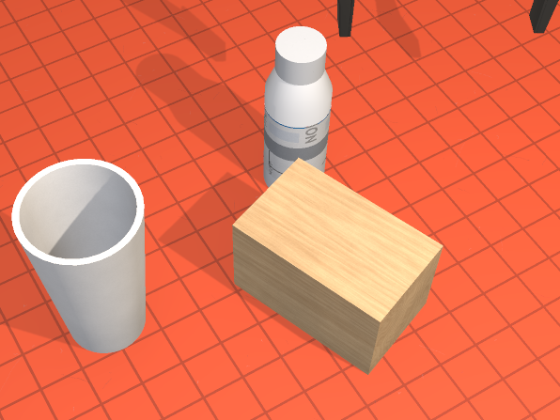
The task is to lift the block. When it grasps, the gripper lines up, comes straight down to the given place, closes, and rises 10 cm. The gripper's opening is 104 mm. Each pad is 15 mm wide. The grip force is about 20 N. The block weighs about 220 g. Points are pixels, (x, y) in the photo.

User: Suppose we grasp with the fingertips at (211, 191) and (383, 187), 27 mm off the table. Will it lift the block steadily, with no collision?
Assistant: No.
